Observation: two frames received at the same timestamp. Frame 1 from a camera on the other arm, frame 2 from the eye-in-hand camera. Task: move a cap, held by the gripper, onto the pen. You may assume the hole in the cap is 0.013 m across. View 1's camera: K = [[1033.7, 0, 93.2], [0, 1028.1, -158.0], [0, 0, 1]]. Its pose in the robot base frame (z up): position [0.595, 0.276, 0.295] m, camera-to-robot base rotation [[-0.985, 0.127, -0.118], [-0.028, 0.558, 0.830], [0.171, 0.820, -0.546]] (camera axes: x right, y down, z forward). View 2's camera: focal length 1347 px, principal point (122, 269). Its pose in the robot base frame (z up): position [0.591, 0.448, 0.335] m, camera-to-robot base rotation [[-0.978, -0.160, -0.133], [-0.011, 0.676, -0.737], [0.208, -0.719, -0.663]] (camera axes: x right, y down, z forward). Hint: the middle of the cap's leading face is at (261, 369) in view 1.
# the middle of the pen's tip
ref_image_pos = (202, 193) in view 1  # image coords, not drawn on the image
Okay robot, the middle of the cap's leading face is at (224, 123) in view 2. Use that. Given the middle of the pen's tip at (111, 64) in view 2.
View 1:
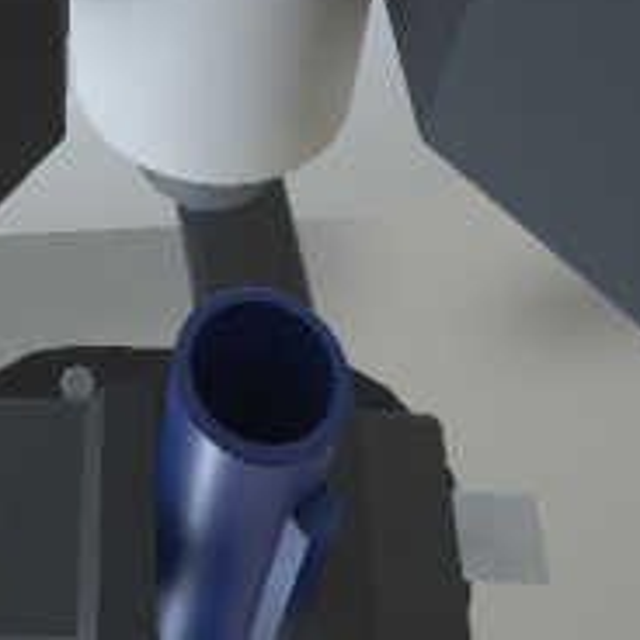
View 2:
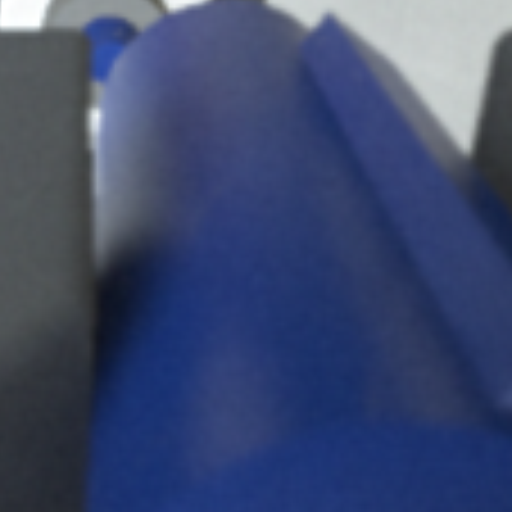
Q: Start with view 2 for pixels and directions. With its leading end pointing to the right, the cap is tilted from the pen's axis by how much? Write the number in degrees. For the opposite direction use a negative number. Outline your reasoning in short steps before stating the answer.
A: Leading end at (224, 123)
30 mm back along its center line: (279, 323)
If it were straight, that would be at (302, 306)
The difference has a component of 22.0 px to the left
At about 23.1 px/mm, that's 22.0 / 23.1 = 1.0 mm
Its tail end leans asin(1.0 / 30) = 2° that way, so its leading end points to the right
Answer: +2

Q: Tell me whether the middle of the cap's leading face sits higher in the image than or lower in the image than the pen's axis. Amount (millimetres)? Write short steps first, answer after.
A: Leading end at (224, 123), pen at (111, 64)
Gap along the axis ≈ 23.3 mm
Pushed straight on, it lands at (191, 46)
Its miss has a component of 17.4 px toward the top of the picture
Scale that way ≈ 12.39 px/mm
Offset = 17.4 / 12.39 = 1.4 mm
Answer: higher, 1.4 mm

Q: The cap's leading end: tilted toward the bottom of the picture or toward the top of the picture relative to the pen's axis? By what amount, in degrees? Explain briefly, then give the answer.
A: Leading end at (224, 123)
30 mm back along its center line: (279, 323)
If it were straight, that would be at (302, 306)
The difference has a component of 16.9 px toward the bottom of the picture
At about 21.36 px/mm, that's 16.9 / 21.36 = 0.8 mm
Its tail end leans asin(0.8 / 30) = 2° that way, so its leading end points toward the top of the picture
Answer: up, 2°

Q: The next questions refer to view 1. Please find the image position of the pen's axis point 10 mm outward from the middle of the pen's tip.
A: (196, 267)

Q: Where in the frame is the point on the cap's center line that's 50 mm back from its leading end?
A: (212, 579)

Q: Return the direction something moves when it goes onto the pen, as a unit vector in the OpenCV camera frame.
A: [-0.01, -0.82, -0.57]

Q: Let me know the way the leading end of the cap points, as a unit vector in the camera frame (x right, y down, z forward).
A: [0.02, -0.80, -0.59]

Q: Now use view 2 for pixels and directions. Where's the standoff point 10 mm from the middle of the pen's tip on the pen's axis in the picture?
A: (116, 94)

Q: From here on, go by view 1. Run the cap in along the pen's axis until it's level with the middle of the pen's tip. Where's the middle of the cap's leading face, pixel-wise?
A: (286, 210)

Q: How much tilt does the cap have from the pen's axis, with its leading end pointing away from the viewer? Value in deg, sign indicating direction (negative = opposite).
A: -1
